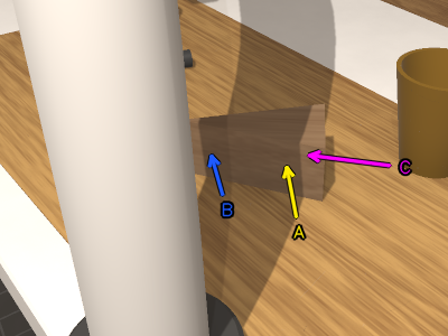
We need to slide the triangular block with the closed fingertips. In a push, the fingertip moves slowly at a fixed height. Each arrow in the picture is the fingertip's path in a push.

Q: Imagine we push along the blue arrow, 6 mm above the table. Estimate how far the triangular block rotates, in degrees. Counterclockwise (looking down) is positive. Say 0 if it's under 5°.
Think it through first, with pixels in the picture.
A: The push goes from [222, 194] to [211, 156].
In the picture, it goes mostly up.
The center of mass is at [276, 149]. Projected to the push's height, it's at [276, 167].
The push's line passes left of the center of mass.
Pushing up, left of the center of mass, turns it clockwise.
Answer: -25
